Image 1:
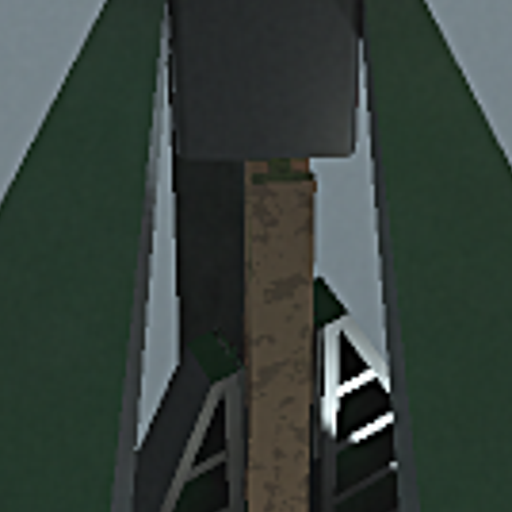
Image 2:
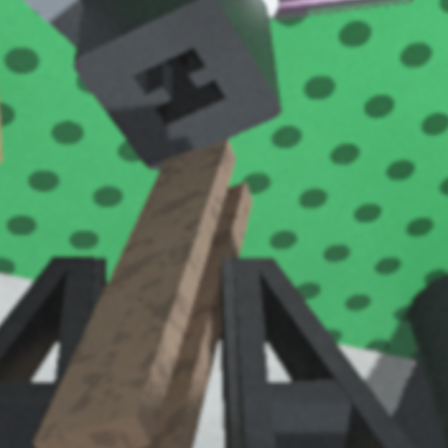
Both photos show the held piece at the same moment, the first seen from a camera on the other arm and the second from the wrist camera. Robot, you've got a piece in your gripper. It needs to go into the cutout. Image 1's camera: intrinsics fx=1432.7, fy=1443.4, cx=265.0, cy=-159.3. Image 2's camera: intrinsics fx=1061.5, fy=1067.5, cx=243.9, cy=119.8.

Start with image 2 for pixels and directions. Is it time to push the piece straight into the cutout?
Not yet. Swing the piece's back end 9° to the right and 16° further from the camera, pivoting on its tip. Turn it 6° anticlockwise, as seen from its back end. Shift the piece 3.3 mm to the left and 1.9 mm nearer to the camera. Then guide it straight in.

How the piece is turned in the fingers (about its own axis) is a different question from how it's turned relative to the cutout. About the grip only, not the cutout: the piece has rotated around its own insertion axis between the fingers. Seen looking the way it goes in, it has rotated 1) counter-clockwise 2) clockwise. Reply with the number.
1

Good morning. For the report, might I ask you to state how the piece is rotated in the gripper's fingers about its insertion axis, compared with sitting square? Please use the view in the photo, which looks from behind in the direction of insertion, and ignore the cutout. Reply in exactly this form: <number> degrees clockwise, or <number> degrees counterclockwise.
23 degrees counterclockwise
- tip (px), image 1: (280, 166)
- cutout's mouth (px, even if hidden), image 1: (264, 92)
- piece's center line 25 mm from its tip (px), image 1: (277, 337)
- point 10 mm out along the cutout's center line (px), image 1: (264, 152)
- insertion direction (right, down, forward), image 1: [0.00, -0.82, -0.58]
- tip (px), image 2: (208, 180)
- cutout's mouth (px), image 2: (179, 88)
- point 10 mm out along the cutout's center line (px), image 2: (179, 135)
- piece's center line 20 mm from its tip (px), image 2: (180, 261)
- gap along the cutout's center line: 16.0 mm
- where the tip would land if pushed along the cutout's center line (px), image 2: (205, 100)
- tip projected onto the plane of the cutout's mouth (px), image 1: (281, 73)
